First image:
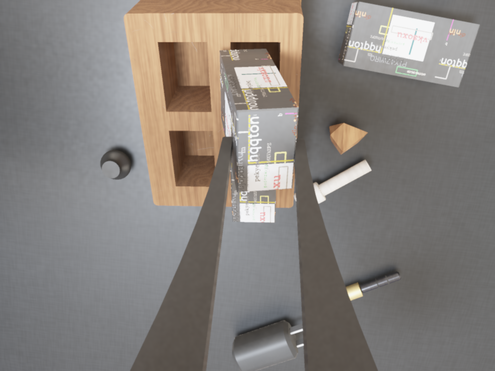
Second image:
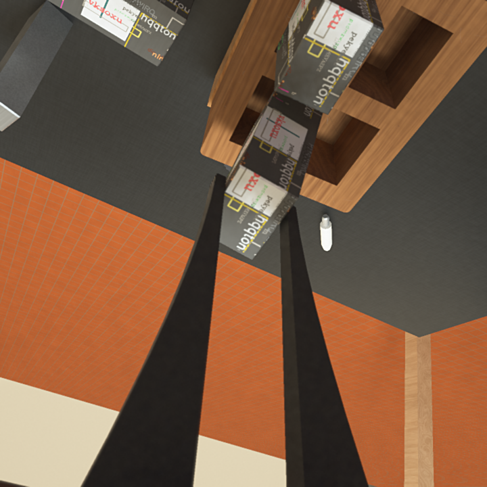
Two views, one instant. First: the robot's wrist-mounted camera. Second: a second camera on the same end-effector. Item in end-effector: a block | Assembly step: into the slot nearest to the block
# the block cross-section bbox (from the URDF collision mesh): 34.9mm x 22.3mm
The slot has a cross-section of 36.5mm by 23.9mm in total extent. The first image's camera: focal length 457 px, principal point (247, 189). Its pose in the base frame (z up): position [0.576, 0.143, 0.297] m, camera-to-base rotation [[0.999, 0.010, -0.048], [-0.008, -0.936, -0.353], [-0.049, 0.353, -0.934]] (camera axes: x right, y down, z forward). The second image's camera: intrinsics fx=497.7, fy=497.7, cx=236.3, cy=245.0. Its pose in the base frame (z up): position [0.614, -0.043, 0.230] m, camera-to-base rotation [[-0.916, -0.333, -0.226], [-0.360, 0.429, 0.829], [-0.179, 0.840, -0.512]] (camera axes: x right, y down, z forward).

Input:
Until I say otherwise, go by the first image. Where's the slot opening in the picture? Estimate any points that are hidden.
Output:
(255, 78)

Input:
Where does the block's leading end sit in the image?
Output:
(242, 84)

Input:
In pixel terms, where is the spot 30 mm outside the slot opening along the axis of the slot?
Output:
(253, 104)

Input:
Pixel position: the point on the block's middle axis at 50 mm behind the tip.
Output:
(258, 129)

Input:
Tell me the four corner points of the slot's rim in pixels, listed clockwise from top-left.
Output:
(230, 42), (280, 42), (278, 112), (232, 112)

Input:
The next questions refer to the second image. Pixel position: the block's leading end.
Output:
(282, 125)

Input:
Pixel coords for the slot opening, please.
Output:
(268, 120)

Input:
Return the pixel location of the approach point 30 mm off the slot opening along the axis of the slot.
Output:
(265, 159)

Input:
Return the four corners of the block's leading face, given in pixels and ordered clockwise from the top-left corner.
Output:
(280, 82), (322, 107), (284, 163), (246, 141)

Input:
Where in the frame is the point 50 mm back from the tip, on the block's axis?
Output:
(258, 186)

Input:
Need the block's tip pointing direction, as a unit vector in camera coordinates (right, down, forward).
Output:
[0.25, -0.64, 0.73]

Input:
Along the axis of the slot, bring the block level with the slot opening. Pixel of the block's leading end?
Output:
(282, 122)

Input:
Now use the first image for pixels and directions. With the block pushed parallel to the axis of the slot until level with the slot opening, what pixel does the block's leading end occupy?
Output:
(242, 82)

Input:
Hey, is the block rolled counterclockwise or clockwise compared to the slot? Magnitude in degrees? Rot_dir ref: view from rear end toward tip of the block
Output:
clockwise, 1°

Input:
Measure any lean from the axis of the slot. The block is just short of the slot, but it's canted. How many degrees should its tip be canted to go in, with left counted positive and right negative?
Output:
-11°

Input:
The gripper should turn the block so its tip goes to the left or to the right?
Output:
So the tip goes to the right.

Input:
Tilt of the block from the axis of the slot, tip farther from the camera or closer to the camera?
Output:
farther

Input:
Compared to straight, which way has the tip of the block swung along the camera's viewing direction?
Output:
Away from the camera

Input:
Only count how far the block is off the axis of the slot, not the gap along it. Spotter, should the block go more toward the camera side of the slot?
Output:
Yes

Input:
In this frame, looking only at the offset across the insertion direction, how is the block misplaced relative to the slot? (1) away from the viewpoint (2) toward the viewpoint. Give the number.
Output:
1

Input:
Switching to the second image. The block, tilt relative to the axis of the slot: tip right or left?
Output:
right

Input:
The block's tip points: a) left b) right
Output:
b
